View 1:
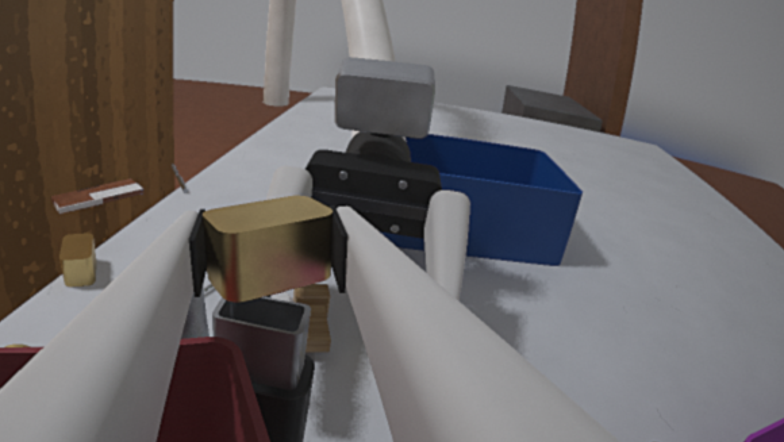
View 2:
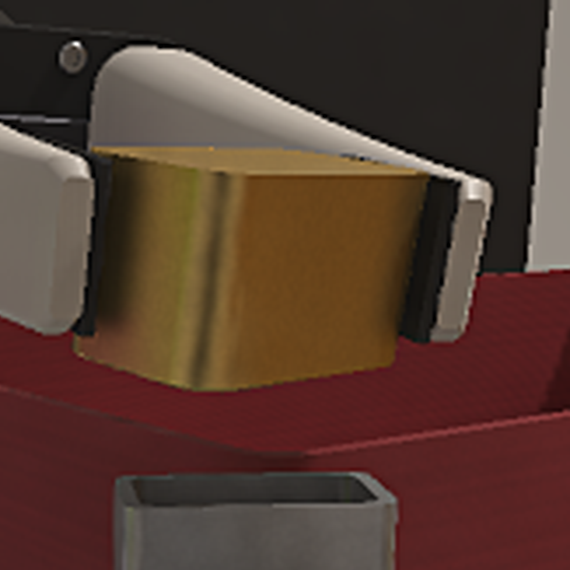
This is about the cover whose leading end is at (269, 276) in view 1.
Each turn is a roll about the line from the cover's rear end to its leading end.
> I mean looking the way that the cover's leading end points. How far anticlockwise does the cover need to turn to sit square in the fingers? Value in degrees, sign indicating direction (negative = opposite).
-24
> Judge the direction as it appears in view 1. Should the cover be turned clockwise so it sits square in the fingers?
yes
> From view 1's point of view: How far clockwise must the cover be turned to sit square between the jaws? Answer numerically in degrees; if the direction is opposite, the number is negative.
24
